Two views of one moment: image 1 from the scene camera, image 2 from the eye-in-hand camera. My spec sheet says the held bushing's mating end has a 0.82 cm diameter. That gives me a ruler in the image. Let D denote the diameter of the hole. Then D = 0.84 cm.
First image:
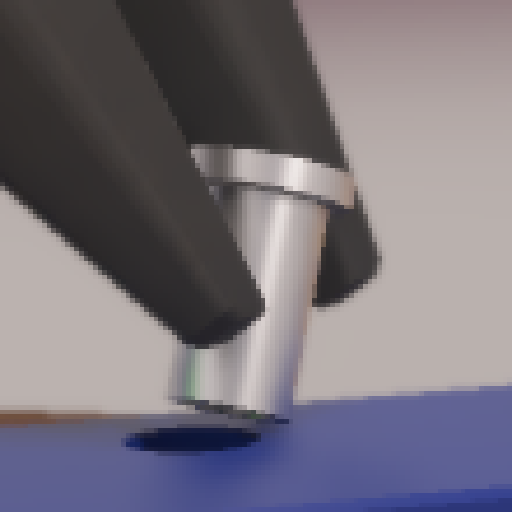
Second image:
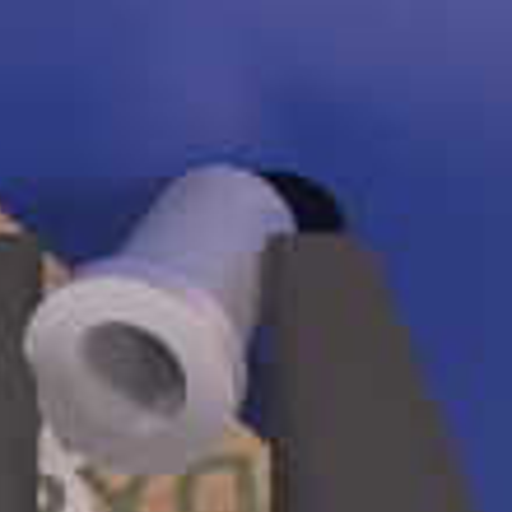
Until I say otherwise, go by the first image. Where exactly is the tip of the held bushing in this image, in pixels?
(227, 410)
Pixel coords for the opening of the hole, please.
(190, 439)
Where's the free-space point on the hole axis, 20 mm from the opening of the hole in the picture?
(177, 128)
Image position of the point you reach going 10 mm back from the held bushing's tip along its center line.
(255, 257)
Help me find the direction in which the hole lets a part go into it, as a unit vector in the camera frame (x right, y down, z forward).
[0.05, 0.99, 0.10]
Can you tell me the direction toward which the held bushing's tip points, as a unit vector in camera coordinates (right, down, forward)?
[-0.20, 0.97, -0.14]
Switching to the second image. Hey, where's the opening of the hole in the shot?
(269, 238)
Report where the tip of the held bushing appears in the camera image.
(226, 232)
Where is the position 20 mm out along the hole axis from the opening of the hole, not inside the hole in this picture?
(290, 463)
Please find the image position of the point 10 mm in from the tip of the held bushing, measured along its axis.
(167, 318)
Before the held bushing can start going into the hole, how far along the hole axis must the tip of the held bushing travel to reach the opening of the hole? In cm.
0.2 cm
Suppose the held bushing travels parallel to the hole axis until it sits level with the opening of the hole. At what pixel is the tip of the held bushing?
(225, 217)
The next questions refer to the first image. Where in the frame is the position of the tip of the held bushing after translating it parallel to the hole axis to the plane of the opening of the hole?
(228, 433)
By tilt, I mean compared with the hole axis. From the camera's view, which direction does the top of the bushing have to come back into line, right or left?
Left
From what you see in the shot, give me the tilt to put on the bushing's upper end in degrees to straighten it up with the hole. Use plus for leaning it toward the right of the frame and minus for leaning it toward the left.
-12.9°
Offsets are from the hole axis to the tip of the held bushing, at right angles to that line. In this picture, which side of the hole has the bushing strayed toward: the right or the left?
It has strayed toward the right.
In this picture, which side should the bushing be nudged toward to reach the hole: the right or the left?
It should be nudged toward the left.
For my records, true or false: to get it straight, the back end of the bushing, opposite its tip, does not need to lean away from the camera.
True
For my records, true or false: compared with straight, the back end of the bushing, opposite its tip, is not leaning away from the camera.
False
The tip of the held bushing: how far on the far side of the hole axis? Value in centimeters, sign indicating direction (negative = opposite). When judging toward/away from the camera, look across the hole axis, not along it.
0.2
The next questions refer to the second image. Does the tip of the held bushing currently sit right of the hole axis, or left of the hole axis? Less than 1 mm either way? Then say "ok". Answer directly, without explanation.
left
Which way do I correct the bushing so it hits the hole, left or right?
right
